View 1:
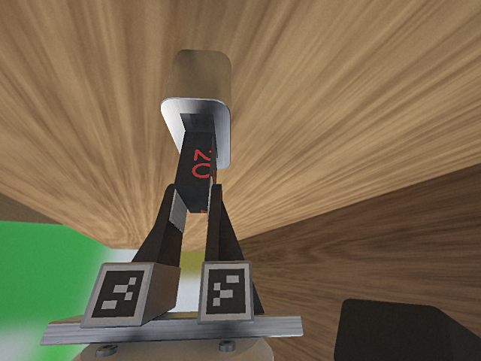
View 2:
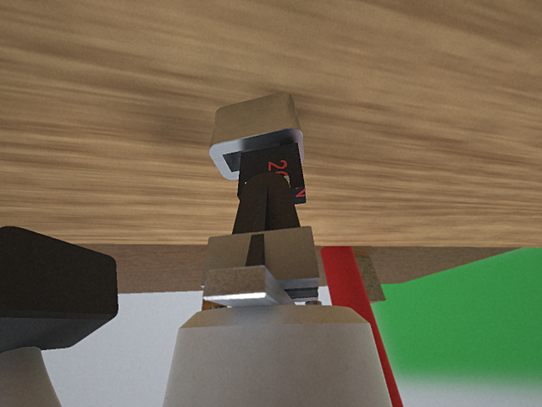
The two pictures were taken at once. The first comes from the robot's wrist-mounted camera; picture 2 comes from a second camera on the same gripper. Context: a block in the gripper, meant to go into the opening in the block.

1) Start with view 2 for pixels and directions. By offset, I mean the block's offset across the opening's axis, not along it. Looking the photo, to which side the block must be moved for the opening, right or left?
Left
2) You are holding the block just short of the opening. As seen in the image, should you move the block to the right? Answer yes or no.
No
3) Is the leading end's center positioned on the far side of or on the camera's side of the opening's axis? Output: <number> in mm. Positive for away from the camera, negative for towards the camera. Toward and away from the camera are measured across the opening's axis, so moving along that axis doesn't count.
-1.3
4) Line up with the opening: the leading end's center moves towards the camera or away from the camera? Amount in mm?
away, 1.3 mm
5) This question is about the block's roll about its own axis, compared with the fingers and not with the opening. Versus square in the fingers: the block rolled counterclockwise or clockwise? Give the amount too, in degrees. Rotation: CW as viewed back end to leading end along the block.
0°
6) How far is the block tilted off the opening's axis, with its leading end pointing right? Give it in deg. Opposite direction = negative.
3
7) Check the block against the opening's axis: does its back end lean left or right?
left
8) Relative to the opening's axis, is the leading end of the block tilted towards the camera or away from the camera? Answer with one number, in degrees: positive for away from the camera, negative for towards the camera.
0
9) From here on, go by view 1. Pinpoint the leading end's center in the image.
(203, 152)
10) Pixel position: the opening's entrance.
(202, 139)
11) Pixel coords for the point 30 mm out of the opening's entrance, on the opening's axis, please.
(196, 186)
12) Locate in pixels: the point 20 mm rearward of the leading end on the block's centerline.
(200, 180)
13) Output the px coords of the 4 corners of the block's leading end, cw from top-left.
(184, 131), (212, 132), (217, 168), (196, 168)
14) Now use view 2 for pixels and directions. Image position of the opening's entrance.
(253, 158)
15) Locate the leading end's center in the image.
(271, 156)
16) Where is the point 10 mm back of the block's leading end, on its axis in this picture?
(271, 168)
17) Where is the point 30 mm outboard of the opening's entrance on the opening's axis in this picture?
(254, 195)
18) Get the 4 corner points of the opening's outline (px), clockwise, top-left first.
(222, 154), (279, 142), (282, 161), (231, 172)
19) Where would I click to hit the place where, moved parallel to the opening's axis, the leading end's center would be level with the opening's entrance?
(271, 155)
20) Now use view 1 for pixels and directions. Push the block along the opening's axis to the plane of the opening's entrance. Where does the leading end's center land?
(203, 151)
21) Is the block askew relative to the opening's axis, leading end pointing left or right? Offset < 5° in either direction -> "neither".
neither
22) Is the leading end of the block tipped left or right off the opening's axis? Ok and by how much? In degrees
0°
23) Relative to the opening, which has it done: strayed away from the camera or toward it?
away
